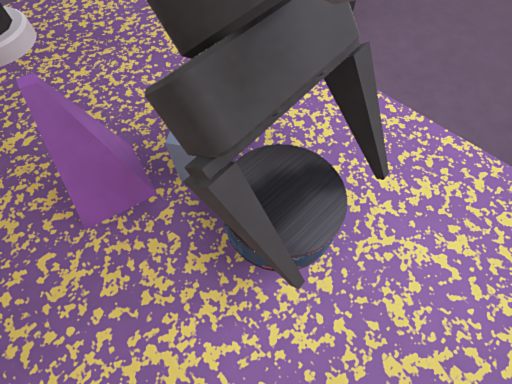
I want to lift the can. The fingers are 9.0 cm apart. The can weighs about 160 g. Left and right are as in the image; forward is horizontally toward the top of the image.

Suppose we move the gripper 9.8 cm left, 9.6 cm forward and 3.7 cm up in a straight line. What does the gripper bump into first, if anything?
Nothing
